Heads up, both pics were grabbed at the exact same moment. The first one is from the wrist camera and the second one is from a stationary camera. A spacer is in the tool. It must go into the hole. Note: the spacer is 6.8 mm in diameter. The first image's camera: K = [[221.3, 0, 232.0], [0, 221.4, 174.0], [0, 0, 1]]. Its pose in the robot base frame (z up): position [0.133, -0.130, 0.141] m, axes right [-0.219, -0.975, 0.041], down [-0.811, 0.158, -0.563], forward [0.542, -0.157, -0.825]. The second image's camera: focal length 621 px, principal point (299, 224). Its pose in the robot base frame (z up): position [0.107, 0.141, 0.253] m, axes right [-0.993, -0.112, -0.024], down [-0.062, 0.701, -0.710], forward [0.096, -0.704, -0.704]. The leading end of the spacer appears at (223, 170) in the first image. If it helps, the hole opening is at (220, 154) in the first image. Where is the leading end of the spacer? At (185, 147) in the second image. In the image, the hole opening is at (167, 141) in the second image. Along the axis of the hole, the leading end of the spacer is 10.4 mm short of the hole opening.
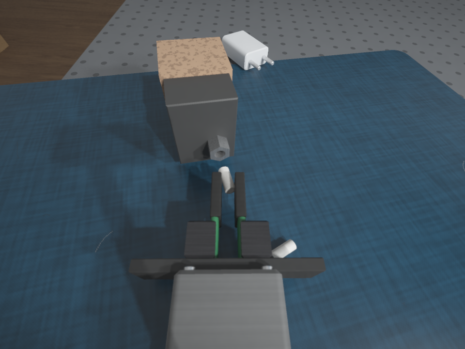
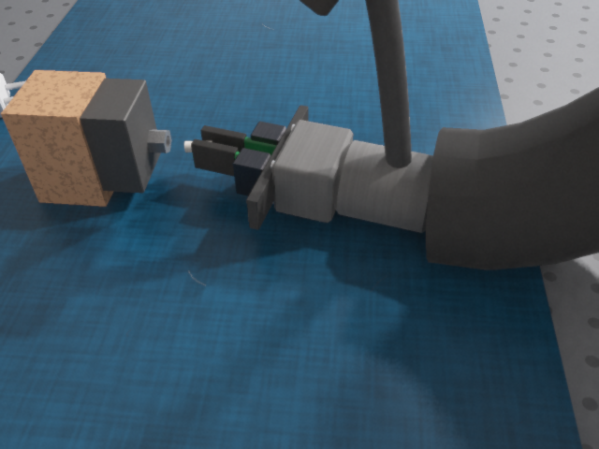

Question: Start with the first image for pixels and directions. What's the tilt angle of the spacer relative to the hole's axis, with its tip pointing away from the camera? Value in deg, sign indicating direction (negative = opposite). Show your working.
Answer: Tip at (223, 170)
10 mm back along its center line: (227, 182)
If it were straight, that would be at (226, 183)
The difference has a component of 0.2 px towards the camera
At about 0.84 px/mm, that's 0.2 / 0.84 = 0.2 mm
Its tail end leans asin(0.2 / 10) = 1° that way, so its tip points away from the camera
So: 1
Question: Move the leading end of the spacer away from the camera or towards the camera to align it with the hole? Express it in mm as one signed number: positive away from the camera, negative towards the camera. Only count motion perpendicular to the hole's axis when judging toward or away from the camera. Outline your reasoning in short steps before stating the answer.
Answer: The first image: tip at (223, 170), hole at (220, 154)
The second image: tip at (185, 147), hole at (167, 141)
Let g be the gap along the axis, d the offset away from the first image's camera, and s the offset to the right in the first image
s ≈ -0.3 mm
In the first image it looks 10.3 mm out along the axis: 0.78 g + 0.63 d = 10.3
In the second image it looks 2.6 mm across the axis (down is positive): 0.69 d - 0.72 s = 2.6
Solving: g = 10.4 mm, d = 3.5 mm
So: -3.5
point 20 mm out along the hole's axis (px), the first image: (226, 179)
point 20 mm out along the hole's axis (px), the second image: (200, 143)
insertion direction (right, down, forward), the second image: [-0.99, -0.06, 0.10]
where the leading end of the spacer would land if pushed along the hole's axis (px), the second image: (169, 146)
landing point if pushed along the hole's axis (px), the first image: (220, 157)
